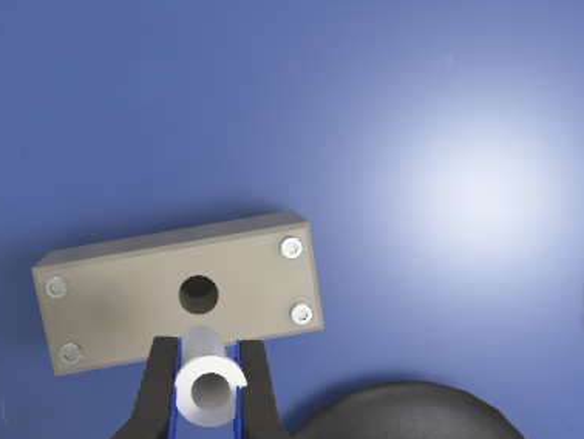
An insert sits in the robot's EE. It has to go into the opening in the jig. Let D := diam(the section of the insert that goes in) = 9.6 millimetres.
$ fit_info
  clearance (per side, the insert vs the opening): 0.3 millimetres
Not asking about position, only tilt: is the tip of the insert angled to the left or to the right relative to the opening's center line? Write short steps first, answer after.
Tip at x=200, y=347
30 mm back along its center line: x=210, y=388
If it were straight, that would be at x=203, y=387
The difference has a component of 7.1 px to the right
At about 5.66 px/mm, that's 7.1 / 5.66 = 1.3 mm
Its back end leans asin(1.3 / 30) = 2° that way, so its tip points to the left
=> left
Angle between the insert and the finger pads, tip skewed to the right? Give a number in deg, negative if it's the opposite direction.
-4
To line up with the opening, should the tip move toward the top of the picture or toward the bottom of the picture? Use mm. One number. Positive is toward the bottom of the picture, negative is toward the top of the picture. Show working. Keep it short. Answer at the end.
Tip at x=200, y=347, opening at x=198, y=295
Gap along the axis ≈ 37.3 mm
Pushed straight in, it lands at x=198, y=311
Its miss has a component of 16.5 px toward the bottom of the picture
Scale that way ≈ 3.9 px/mm
Offset = 16.5 / 3.9 = 4.2 mm
=> -4.2
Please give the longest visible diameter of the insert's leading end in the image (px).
45 px
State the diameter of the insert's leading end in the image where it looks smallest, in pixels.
44 px
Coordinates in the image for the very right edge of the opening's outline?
x=218, y=294
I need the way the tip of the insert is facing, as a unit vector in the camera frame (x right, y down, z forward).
[-0.11, -0.21, 0.97]
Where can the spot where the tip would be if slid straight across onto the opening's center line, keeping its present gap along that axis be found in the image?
x=201, y=327
